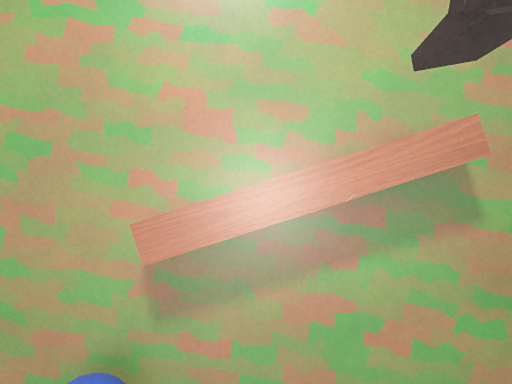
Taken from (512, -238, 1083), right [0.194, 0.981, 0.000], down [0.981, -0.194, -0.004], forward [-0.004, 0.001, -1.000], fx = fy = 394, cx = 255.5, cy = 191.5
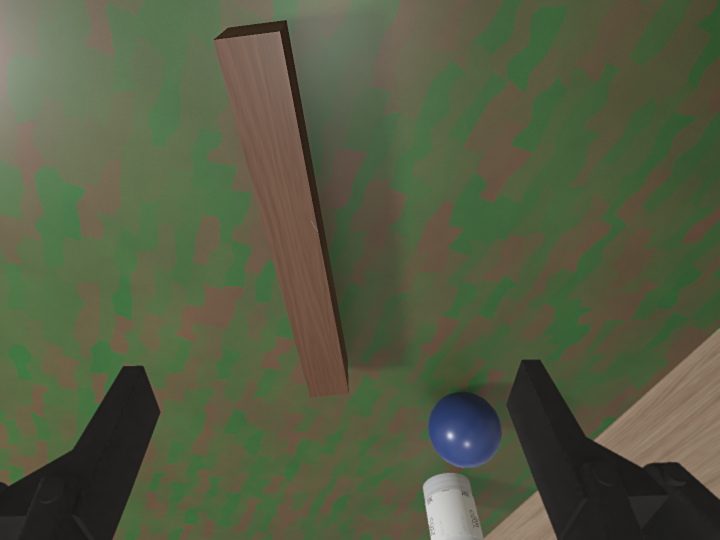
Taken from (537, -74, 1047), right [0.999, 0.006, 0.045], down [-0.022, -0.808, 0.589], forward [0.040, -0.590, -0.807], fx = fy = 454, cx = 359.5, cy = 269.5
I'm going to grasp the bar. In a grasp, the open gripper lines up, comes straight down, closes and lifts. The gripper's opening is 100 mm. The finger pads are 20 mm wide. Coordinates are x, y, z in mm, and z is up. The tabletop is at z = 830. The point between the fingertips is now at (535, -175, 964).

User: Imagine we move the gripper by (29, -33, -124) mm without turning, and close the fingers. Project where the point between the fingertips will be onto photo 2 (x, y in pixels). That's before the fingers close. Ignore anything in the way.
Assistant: (390, 242)

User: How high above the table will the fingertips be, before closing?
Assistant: 10 mm

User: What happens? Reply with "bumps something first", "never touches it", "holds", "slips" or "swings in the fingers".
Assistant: bumps something first
